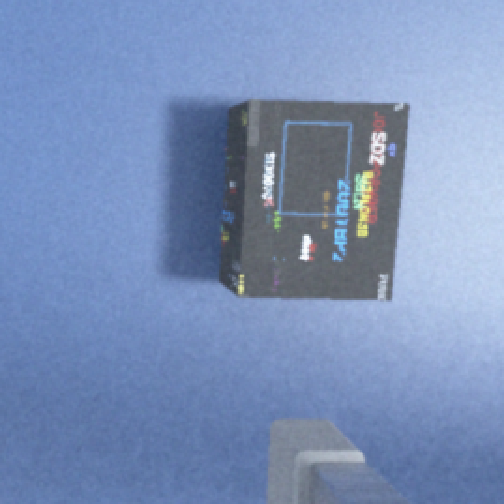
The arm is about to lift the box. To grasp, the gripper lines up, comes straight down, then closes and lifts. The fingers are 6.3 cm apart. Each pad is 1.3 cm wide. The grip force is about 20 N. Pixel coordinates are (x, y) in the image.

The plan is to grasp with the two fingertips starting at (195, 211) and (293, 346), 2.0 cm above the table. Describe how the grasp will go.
It slips out as the fingers close.
